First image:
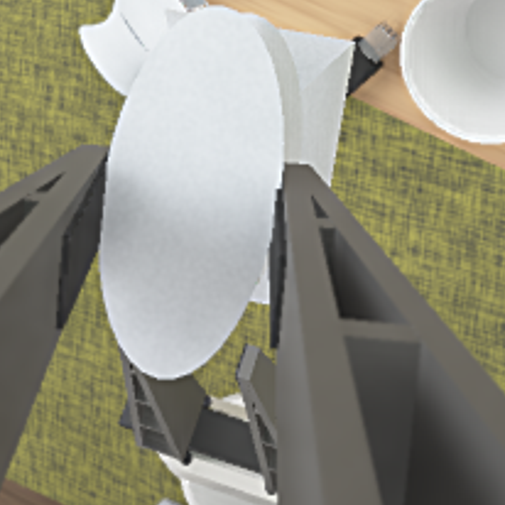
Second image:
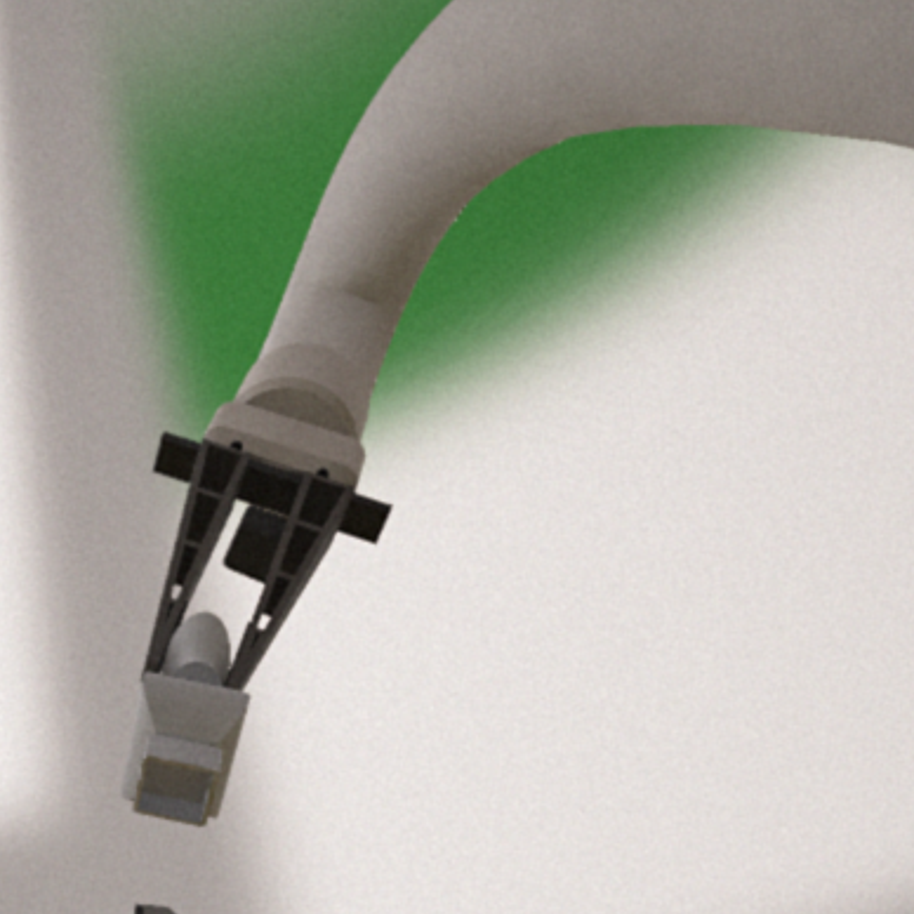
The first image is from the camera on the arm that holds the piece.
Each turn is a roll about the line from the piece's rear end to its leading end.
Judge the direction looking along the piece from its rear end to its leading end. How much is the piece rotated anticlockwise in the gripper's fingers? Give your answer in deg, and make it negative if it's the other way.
-5
